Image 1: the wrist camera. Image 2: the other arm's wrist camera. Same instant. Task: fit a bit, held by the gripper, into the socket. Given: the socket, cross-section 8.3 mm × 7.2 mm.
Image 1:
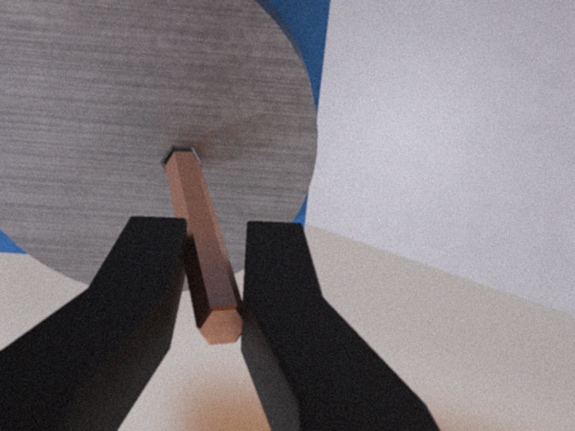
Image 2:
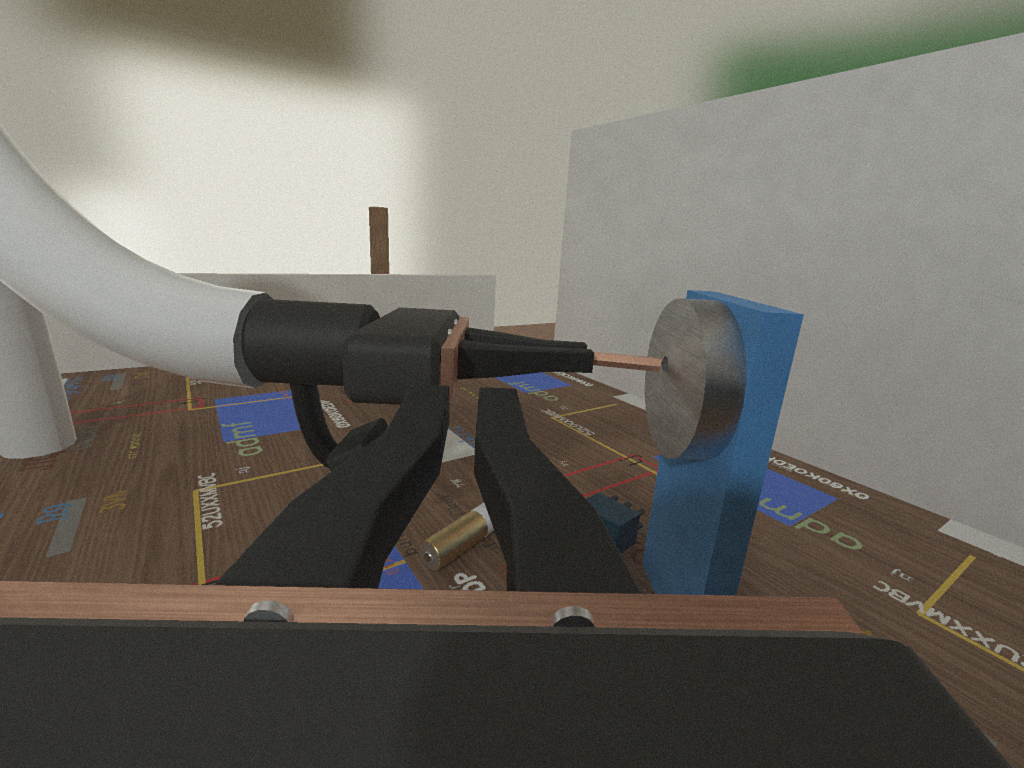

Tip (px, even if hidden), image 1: (182,165)
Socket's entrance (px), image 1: (181,163)
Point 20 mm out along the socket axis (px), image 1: (170,199)
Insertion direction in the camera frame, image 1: [-0.03, -0.43, 0.90]
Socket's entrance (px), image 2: (665,364)
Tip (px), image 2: (660,365)
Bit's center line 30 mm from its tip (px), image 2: (603,359)
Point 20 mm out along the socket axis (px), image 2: (627,362)
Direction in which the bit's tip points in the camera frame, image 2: [0.98, 0.11, -0.15]
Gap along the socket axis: 2 mm
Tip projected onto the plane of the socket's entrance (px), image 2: (664,365)
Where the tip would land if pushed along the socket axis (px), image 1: (183,161)
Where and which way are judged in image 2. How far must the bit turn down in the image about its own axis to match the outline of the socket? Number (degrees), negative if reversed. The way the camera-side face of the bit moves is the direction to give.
1.9
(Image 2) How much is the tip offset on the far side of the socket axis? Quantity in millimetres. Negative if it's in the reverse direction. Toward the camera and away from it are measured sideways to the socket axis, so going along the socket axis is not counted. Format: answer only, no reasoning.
1
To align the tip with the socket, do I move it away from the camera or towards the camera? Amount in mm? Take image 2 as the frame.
Towards, 1 mm
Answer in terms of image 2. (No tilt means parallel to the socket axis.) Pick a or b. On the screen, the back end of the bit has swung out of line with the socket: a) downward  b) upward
b
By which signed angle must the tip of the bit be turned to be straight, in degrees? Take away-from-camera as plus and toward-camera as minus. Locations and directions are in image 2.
+11.2°
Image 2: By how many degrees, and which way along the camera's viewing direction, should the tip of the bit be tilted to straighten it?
11.2° away from the camera
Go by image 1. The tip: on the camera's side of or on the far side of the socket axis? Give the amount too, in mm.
Camera's side, 1 mm
